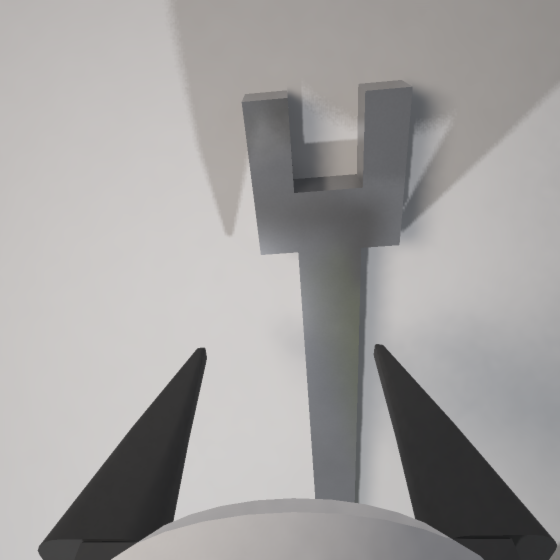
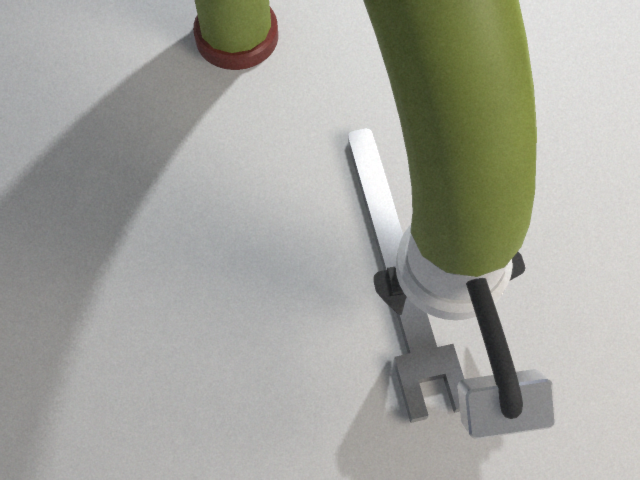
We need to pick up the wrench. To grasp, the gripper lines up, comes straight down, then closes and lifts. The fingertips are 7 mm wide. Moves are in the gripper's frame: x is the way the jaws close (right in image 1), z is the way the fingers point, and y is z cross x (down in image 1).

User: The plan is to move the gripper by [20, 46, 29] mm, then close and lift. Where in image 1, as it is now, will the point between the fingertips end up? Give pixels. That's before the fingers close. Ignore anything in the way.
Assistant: [330, 379]

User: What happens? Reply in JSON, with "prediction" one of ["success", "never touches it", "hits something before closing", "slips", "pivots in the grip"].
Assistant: {"prediction": "success"}

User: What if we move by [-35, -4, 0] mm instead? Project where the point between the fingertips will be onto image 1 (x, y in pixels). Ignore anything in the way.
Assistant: [194, 345]

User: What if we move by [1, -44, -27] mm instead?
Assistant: [292, 297]
